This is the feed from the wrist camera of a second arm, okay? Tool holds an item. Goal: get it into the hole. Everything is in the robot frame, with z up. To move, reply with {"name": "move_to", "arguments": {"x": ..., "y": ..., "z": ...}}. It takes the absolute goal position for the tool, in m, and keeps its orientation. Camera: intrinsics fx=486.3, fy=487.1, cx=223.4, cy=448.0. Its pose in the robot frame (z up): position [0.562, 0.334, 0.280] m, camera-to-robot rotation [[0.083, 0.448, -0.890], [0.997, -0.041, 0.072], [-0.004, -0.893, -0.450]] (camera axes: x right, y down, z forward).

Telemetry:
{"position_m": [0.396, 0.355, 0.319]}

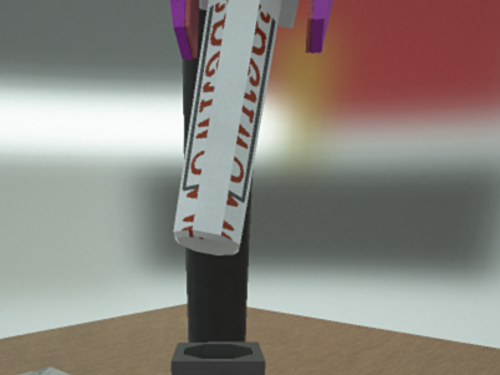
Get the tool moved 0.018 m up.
{"name": "move_to", "arguments": {"x": 0.396, "y": 0.355, "z": 0.337}}
